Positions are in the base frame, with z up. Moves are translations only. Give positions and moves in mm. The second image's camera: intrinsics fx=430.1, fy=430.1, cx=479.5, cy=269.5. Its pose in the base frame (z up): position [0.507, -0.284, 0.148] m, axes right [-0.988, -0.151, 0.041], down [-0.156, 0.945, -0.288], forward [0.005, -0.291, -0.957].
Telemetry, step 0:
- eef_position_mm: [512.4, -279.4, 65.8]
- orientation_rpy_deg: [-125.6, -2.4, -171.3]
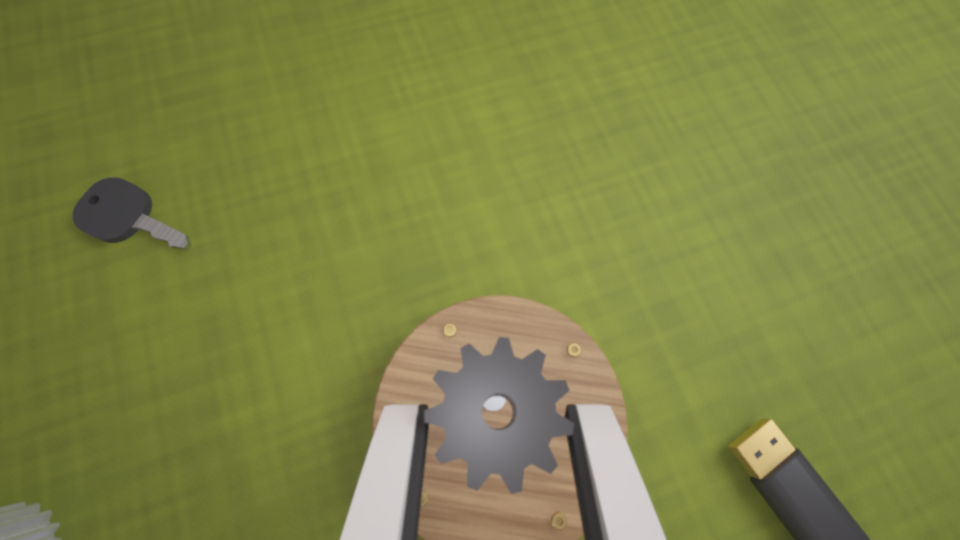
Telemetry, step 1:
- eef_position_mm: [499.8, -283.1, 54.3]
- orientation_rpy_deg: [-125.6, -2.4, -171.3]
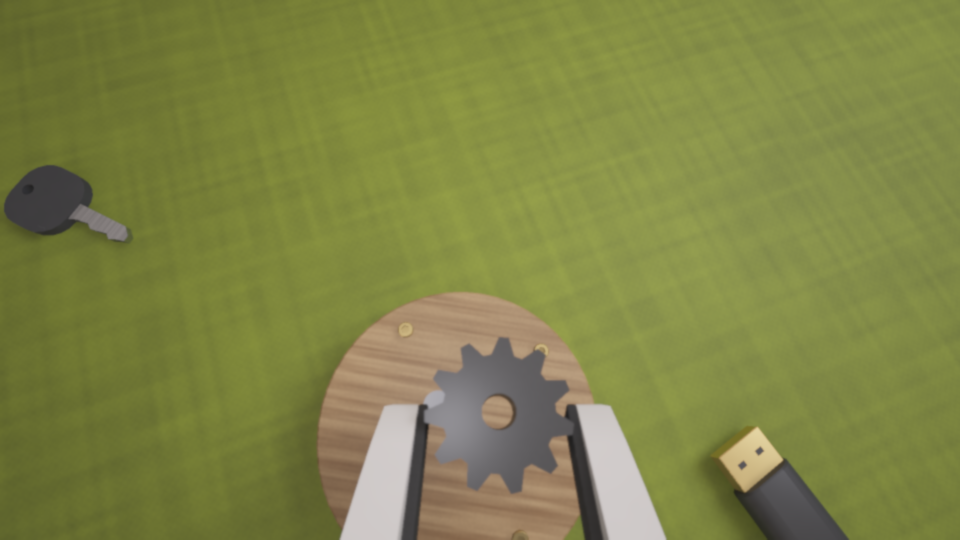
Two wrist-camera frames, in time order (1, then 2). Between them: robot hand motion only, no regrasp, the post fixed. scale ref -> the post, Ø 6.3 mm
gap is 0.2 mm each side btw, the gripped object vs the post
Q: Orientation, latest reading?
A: [-125.6, -2.4, -171.3]
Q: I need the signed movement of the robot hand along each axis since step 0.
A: [-12.6, -3.7, -11.5]
